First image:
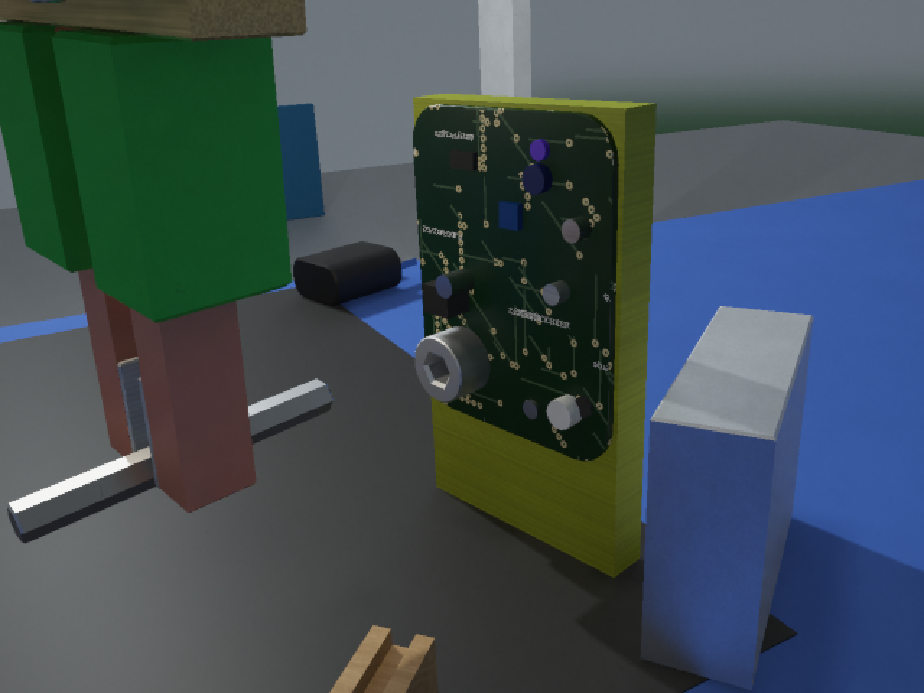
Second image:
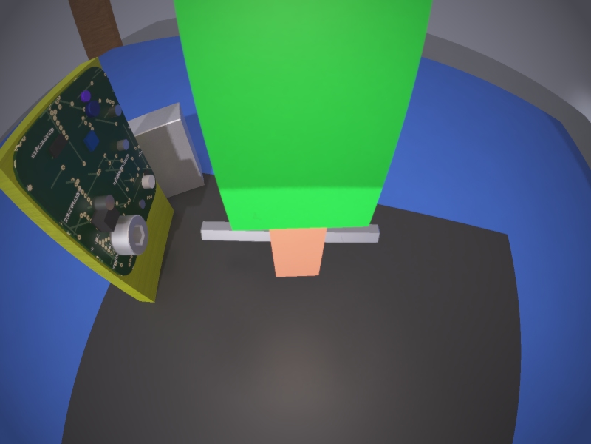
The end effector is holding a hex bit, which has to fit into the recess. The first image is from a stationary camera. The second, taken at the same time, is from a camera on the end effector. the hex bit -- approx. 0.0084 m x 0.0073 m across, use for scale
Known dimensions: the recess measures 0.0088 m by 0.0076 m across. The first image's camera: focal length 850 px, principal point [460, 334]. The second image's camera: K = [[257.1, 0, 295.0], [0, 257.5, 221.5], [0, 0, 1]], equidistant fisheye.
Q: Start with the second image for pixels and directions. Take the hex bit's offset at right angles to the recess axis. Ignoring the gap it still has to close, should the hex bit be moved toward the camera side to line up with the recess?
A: No
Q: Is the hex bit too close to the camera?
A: Yes.
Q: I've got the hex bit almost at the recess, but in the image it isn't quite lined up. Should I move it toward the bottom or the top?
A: bottom
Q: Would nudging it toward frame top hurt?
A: Yes
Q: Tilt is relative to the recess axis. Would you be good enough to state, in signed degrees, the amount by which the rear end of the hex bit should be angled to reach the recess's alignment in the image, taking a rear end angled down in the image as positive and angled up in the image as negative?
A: -3°
